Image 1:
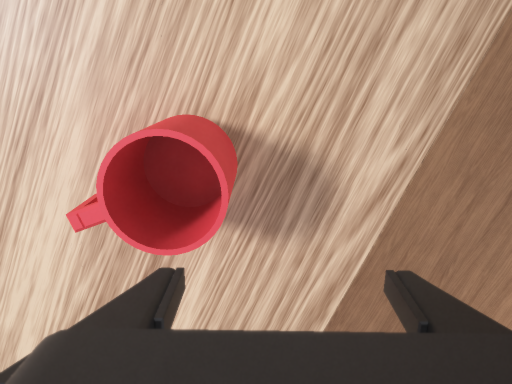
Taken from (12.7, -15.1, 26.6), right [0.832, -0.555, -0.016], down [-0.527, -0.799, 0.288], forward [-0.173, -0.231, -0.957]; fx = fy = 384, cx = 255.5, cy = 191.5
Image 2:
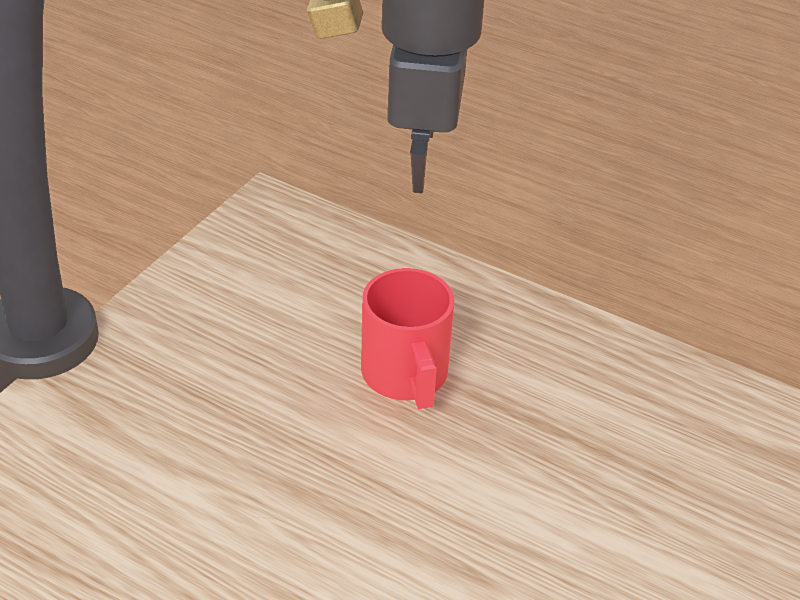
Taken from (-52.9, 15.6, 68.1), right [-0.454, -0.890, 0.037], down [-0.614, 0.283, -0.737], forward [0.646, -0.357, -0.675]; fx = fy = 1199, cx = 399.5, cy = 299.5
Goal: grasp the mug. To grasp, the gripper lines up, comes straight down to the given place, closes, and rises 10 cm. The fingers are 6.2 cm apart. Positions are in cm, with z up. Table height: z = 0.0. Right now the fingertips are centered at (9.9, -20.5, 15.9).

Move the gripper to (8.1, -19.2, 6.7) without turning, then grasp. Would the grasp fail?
No.

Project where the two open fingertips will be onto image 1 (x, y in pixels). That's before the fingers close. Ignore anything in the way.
(175, 190) and (289, 191)

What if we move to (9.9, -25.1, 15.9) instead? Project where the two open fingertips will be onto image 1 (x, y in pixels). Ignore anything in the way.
(264, 377) and (447, 380)

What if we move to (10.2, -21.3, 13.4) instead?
(216, 255) and (380, 257)

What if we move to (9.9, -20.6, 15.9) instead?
(185, 278) and (384, 280)

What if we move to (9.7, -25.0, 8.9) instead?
(259, 276) and (380, 277)

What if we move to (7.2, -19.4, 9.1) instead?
(154, 217) and (281, 218)

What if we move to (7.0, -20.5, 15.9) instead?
(114, 320) and (305, 323)

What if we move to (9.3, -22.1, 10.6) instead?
(217, 251) and (353, 253)
